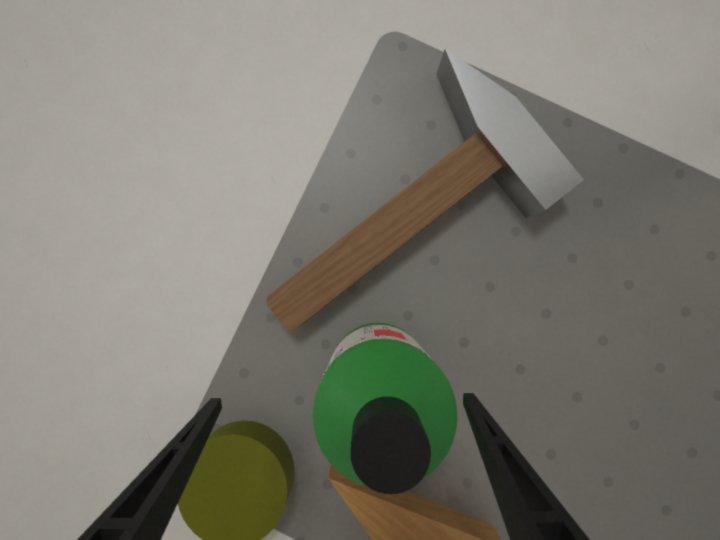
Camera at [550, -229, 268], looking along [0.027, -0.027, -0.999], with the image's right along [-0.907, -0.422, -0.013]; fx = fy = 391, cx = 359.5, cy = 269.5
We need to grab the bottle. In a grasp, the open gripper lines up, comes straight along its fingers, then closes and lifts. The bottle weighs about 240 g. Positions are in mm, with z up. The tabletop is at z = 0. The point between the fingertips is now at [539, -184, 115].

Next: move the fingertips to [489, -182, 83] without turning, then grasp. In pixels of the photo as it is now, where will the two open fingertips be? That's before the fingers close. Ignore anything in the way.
[341, 433] and [542, 429]

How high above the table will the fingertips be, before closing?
83 mm

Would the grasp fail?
Yes

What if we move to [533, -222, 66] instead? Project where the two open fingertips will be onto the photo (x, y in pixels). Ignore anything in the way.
[300, 311] and [481, 307]

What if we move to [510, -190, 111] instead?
[297, 418] and [533, 414]

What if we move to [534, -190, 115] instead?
[239, 396] and [480, 391]

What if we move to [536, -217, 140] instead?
[243, 339] and [531, 333]

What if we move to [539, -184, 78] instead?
[249, 379] and [443, 375]

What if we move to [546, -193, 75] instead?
[245, 356] and [435, 352]

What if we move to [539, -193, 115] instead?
[230, 383] and [471, 378]

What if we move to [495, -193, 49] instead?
[344, 386] and [513, 382]
